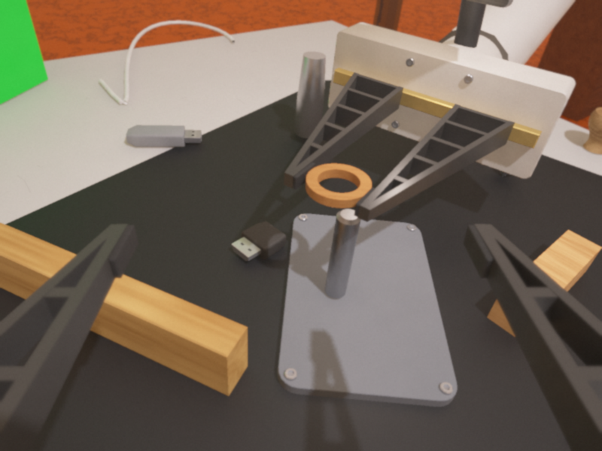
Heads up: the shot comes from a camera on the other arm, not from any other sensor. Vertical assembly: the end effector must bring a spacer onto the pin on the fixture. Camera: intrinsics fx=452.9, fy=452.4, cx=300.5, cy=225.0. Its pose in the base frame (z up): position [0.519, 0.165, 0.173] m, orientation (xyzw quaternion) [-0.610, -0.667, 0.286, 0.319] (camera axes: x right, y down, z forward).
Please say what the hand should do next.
Move the spacer 0.7 cm to the right and 0.3 cm nearer to the camera. Then guide it straight on.
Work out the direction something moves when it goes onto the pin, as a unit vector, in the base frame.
[0.00, 0.00, -1.00]
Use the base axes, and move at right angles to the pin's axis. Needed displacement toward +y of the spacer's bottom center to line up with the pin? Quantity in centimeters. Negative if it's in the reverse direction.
0.6
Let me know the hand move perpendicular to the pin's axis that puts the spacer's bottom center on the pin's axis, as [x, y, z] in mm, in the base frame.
[3.9, 6.2, 0.0]
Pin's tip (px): (349, 214)
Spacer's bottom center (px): (337, 189)
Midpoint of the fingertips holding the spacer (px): (324, 196)
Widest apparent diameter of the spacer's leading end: 65 px
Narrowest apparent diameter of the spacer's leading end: 36 px
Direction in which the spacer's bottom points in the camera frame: [-0.06, 0.78, 0.63]
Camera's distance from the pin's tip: 19.6 cm
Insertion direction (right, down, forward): [-0.08, 0.77, 0.63]
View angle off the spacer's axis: 56°
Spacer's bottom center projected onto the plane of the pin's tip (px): (334, 207)
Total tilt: 1°
